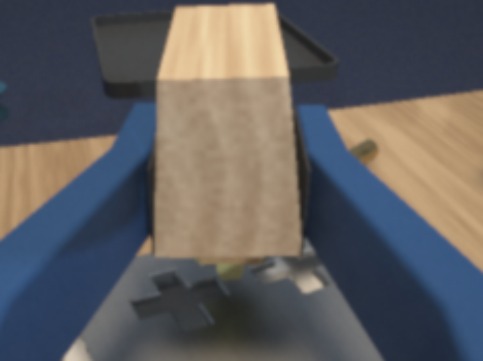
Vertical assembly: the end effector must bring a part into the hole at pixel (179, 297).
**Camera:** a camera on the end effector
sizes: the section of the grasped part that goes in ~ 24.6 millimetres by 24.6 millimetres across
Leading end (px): (231, 259)
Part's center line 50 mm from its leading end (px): (226, 100)
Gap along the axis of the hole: 6.5 mm
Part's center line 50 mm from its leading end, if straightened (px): (234, 95)
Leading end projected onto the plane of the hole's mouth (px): (230, 277)
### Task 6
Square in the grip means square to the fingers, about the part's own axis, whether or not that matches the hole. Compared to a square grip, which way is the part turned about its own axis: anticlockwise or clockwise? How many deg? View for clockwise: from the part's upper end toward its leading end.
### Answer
0°
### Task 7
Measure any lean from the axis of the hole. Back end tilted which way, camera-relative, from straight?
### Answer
Toward the camera.
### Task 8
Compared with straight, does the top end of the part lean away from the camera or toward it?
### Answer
toward
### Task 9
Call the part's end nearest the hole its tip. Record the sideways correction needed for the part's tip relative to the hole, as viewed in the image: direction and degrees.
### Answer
Left, 2°
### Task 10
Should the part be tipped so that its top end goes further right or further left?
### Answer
right
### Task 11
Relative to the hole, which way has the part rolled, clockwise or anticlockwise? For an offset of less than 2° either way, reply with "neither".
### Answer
Clockwise
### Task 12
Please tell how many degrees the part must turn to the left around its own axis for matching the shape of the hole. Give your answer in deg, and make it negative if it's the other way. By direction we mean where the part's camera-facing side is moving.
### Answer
-26
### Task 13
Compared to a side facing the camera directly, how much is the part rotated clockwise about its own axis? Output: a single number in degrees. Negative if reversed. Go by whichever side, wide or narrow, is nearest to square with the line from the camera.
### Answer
1
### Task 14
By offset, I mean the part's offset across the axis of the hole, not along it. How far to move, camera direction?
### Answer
8.9 mm toward the camera.
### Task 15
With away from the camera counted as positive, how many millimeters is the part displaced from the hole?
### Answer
8.9 mm
